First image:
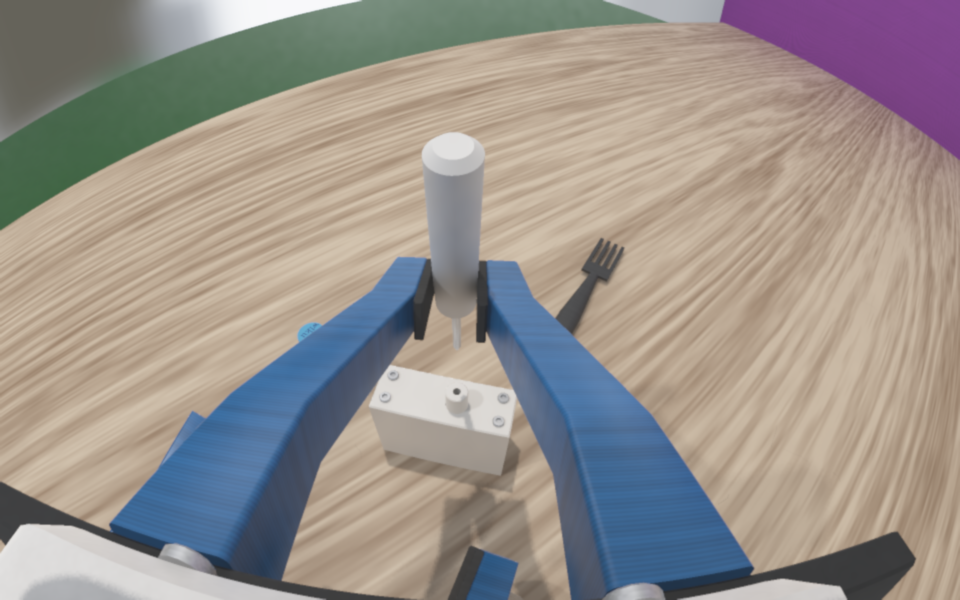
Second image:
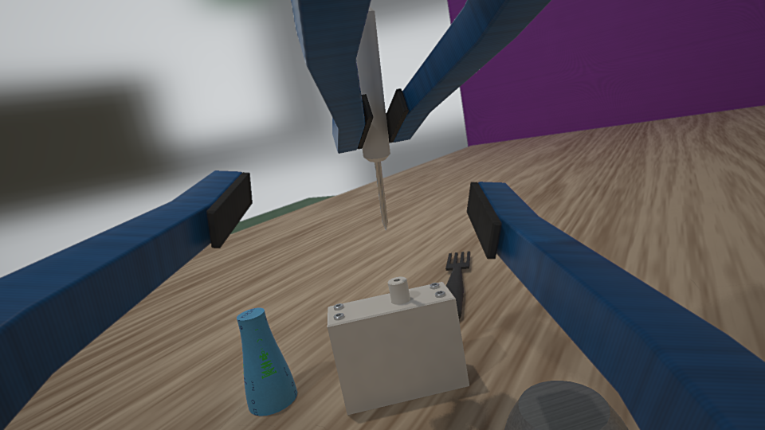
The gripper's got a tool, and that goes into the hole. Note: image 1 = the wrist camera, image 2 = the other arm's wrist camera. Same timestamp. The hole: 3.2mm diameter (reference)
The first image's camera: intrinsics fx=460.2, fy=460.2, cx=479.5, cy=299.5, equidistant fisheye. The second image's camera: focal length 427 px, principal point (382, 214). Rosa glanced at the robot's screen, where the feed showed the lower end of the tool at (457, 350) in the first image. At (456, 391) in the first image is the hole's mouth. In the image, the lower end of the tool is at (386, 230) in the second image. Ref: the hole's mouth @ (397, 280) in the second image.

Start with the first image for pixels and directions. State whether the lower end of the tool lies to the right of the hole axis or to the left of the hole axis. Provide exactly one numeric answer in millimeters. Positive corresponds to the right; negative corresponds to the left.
+0.2
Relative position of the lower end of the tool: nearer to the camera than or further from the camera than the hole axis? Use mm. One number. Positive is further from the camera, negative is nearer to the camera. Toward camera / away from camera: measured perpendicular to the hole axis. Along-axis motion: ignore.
+3.0
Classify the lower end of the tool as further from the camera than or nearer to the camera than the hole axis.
Further
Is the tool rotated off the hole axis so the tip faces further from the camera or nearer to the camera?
Further
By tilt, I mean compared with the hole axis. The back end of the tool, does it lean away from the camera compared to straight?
No
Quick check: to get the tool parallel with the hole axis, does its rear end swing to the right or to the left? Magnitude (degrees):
Right, 1°
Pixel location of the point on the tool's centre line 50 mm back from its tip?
(455, 271)
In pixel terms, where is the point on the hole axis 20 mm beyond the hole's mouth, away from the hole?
(456, 362)
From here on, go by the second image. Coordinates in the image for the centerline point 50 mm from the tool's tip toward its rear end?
(372, 120)
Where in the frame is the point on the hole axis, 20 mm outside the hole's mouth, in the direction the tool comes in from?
(389, 238)
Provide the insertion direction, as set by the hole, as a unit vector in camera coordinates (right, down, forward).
[0.18, 0.96, 0.20]
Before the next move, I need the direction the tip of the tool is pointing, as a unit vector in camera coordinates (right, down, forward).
[0.11, 0.91, 0.40]
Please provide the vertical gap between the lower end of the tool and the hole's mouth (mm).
23.3 mm
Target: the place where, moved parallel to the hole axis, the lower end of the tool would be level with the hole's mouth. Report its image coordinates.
(395, 278)
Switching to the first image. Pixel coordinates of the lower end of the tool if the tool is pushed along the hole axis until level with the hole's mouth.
(457, 384)
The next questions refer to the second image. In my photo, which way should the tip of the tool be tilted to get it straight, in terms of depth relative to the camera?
Toward the camera
